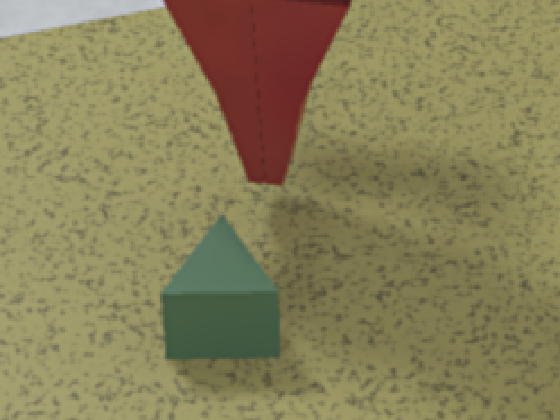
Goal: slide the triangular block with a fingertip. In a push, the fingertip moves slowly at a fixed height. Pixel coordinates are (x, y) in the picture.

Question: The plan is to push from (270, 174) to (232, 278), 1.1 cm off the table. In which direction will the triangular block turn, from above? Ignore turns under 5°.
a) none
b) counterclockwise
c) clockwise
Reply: b
